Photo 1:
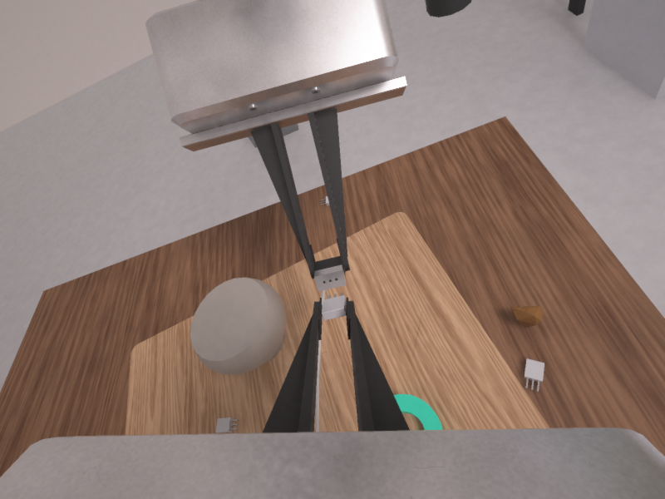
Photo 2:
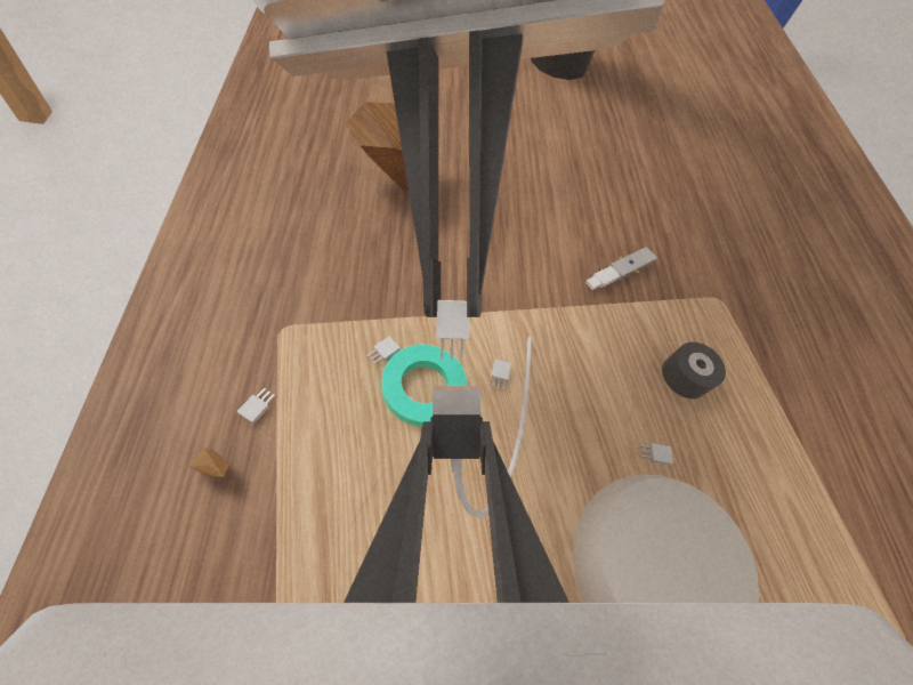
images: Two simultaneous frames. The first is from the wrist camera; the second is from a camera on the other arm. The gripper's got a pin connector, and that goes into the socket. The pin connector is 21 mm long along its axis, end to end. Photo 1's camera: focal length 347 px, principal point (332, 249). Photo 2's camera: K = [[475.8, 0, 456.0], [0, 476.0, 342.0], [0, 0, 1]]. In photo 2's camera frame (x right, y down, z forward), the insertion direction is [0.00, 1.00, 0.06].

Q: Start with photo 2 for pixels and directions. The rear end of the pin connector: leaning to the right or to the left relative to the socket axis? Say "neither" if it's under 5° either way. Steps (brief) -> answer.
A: Tip at (451, 359)
20 mm back along its center line: (453, 303)
If it were straight, that would be at (451, 303)
The difference has a component of 2.4 px to the right
At about 2.8 px/mm, that's 2.4 / 2.8 = 0.9 mm
Its rear end leans asin(0.9 / 20) = 3° that way, so its tip points to the left
Final answer: neither

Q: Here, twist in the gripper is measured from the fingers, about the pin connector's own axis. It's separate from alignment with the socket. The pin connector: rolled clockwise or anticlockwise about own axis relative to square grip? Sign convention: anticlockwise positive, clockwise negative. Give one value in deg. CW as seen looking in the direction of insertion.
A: 15

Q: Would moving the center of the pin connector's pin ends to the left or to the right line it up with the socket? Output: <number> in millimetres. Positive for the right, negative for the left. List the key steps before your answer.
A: Tip at (451, 359), socket at (456, 388)
Gap along the axis ≈ 9.8 mm
Pushed straight in, it lands at (451, 386)
Its miss has a component of 4.9 px to the left
Scale that way ≈ 2.81 px/mm
Offset = 4.9 / 2.81 = 1.7 mm
Final answer: 1.7

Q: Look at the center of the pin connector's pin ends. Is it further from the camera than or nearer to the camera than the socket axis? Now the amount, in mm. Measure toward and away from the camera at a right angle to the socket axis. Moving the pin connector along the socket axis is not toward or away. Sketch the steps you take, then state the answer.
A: Photo 2: tip at (451, 359), socket at (456, 388)
Photo 1: tip at (335, 294), socket at (330, 281)
Let g be the gap along the axis, d the offset away from photo 2's camera, and s the offset to the right in photo 2
s ≈ -1.8 mm
In photo 2 it looks 10.3 mm out along the axis: 0.99 g + 0.16 d = 10.3
In photo 1 it looks 7.3 mm out along the axis: 0.41 g + 0.88 d + 0.23 s = 7.3
Solving: g = 9.7 mm, d = 4.2 mm
Final answer: Further, 4.2 mm

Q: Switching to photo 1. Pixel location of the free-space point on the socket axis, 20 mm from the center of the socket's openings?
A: (330, 297)

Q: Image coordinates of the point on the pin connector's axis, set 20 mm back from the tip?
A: (334, 313)

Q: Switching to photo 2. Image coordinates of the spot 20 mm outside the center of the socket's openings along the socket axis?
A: (456, 331)

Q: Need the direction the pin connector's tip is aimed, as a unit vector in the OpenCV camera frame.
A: [-0.04, 1.00, 0.07]

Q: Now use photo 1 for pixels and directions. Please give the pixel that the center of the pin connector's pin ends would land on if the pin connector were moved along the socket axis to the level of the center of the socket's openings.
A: (335, 286)
